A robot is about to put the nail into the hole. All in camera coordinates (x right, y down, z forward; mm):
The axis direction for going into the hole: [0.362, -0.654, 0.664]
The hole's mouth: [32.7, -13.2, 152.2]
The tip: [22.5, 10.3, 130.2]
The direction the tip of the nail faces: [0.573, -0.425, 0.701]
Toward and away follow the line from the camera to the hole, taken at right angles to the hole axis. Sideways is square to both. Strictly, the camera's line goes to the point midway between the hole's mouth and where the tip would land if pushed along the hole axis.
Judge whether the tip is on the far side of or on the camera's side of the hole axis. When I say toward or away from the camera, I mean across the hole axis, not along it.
Far side
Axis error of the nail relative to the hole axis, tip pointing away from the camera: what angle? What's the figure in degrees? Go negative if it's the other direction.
10
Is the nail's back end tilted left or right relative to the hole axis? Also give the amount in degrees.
15° left
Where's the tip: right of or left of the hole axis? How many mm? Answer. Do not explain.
2.3 mm right
